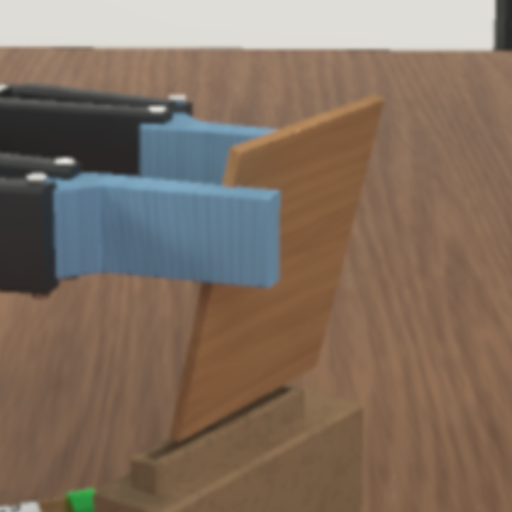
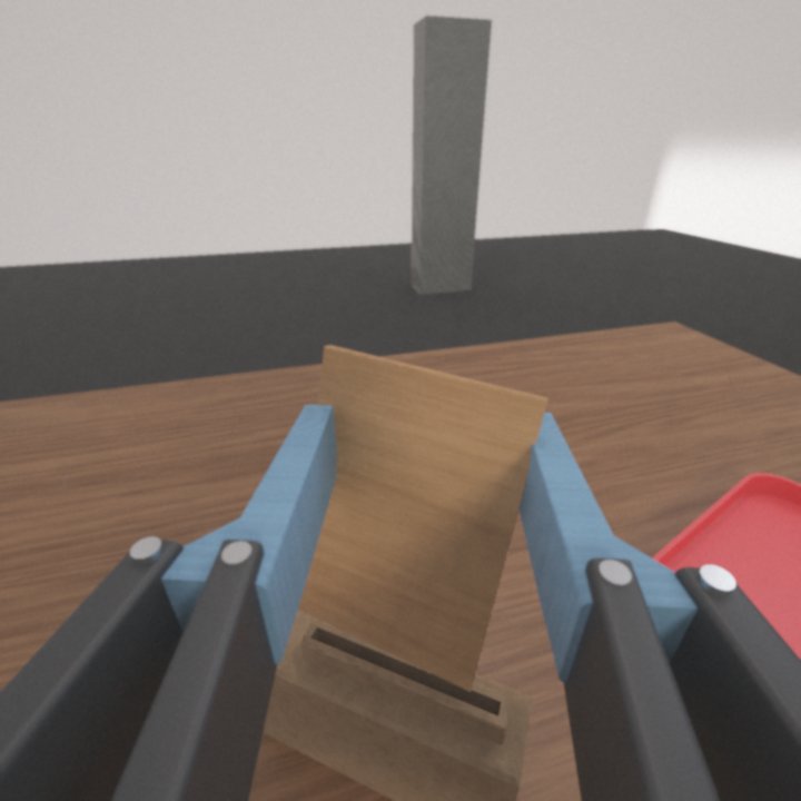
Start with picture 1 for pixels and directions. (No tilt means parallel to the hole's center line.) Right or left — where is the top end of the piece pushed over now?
It is pushed over to the right.
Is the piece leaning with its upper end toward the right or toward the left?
Its upper end is leaning toward the right.
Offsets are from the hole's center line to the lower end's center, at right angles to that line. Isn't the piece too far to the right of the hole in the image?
Yes
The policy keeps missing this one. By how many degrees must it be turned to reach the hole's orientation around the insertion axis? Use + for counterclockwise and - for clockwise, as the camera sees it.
2°
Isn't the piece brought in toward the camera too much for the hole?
No
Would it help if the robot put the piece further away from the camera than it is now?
No
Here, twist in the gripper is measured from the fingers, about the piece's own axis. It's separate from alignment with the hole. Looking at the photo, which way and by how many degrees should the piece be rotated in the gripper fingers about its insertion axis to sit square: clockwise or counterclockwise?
counterclockwise, 19°
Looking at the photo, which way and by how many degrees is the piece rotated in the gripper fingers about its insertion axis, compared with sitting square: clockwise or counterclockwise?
clockwise, 19°
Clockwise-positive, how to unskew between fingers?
-19°
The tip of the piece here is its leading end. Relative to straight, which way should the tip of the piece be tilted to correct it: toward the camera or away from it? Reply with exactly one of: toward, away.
toward
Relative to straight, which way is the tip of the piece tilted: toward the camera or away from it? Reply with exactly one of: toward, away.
away
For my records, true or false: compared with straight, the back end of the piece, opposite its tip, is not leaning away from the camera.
True
